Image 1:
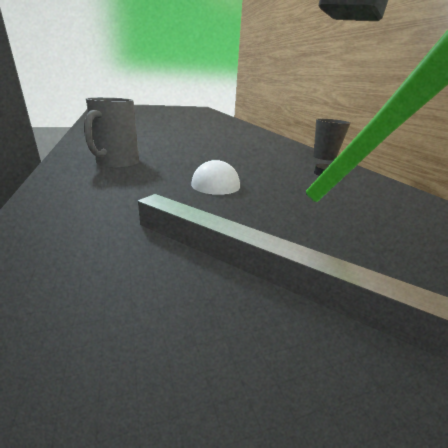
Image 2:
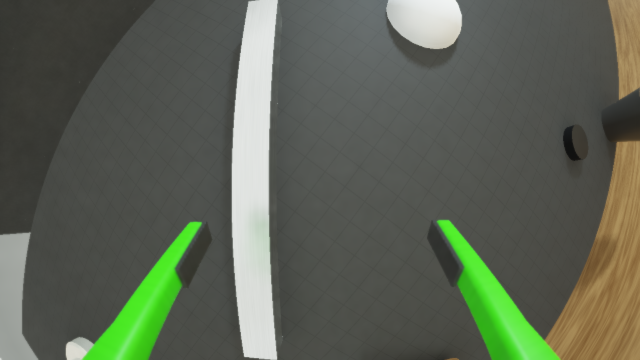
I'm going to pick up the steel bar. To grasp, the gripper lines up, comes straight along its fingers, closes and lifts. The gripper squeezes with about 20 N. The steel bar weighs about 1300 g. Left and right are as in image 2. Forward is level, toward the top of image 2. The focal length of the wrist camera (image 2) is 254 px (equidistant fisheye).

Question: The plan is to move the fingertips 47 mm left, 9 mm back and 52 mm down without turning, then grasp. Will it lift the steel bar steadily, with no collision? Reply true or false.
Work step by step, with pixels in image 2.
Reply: Open fingertips: (181, 231) and (317, 235)
Their height above the table: 24 mm
Way in: clear.
The fingers overlap it by 7 mm from their tips.
Width at the pads: 23 mm
Once gripped, the pads press on it head-on.
Weight: about 1300 g
Center of mass: (255, 167)
That's more twist than the pads can resist.
Answer: false

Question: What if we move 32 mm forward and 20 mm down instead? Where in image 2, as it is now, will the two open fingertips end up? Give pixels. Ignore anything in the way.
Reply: (227, 162) and (411, 160)

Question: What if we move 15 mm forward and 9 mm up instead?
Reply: (200, 195) and (437, 193)
